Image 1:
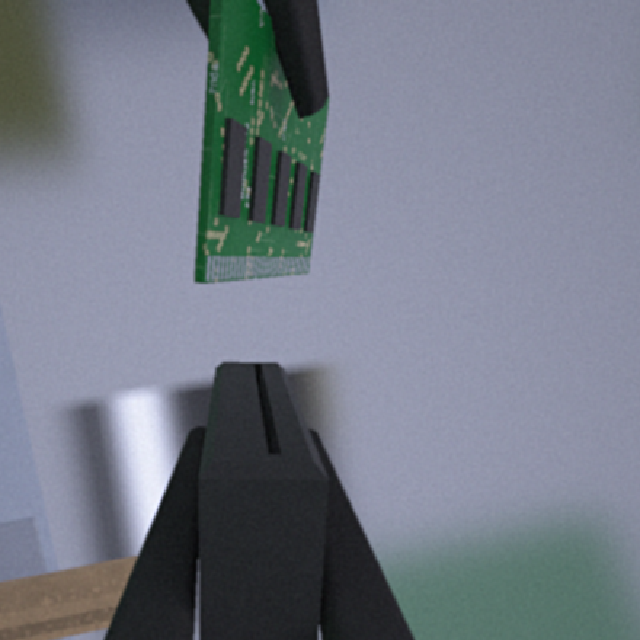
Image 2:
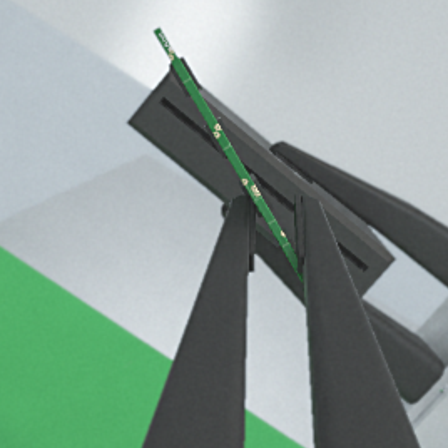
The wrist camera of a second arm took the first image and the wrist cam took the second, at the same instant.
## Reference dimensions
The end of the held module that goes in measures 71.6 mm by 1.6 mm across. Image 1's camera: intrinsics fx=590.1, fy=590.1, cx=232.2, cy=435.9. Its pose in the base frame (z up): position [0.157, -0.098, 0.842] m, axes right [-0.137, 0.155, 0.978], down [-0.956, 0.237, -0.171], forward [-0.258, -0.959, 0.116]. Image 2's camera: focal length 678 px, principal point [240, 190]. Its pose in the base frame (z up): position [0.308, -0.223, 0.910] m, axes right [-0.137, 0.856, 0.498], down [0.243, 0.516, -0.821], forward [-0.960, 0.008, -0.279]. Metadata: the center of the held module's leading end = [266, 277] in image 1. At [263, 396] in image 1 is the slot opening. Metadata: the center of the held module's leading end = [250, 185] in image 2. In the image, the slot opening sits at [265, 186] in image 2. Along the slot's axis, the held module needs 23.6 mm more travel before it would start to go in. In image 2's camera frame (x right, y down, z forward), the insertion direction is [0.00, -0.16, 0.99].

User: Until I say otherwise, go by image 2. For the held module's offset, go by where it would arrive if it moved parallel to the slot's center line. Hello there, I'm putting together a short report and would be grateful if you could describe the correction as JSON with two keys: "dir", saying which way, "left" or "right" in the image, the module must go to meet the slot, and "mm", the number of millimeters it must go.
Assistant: {"dir": "right", "mm": 4}
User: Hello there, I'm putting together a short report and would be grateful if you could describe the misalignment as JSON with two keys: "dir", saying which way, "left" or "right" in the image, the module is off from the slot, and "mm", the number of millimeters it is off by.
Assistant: {"dir": "left", "mm": 4}
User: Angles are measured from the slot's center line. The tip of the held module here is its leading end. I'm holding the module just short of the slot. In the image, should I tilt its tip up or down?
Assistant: Up
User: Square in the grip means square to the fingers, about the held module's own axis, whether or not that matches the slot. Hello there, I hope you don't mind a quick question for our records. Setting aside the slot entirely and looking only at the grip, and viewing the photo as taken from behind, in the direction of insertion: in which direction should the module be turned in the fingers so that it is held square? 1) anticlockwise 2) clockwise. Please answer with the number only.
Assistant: 2
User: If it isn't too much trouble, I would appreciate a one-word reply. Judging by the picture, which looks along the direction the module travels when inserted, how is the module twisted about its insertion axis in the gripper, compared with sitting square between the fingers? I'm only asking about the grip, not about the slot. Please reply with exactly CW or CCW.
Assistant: CCW
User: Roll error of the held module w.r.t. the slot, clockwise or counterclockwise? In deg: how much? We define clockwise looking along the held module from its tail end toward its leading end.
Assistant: Clockwise, 19.5°
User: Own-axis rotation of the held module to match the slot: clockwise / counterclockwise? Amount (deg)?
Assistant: Counterclockwise, 19.5°
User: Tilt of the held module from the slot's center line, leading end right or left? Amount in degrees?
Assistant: Left, 2.9°
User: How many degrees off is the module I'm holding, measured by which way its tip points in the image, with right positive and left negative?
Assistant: -2.9°
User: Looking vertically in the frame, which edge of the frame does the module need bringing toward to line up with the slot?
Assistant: The bottom edge
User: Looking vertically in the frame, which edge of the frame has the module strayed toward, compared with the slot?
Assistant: The top edge
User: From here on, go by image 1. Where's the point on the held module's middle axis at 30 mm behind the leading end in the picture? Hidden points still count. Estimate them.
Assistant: [282, 113]
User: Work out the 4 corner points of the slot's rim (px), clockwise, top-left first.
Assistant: [253, 363], [261, 363], [281, 452], [267, 452]
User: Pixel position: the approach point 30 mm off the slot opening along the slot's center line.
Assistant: [268, 244]
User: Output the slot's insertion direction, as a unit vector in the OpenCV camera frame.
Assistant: [-0.01, 0.95, 0.31]
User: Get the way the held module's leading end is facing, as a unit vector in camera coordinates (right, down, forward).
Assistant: [-0.08, 0.95, 0.31]
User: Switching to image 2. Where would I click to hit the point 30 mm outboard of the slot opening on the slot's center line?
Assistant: [270, 207]
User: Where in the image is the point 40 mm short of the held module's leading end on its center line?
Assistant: [264, 209]
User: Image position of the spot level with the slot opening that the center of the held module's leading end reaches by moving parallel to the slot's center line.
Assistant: [249, 171]
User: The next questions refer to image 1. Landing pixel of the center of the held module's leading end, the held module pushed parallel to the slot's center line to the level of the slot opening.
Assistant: [263, 389]
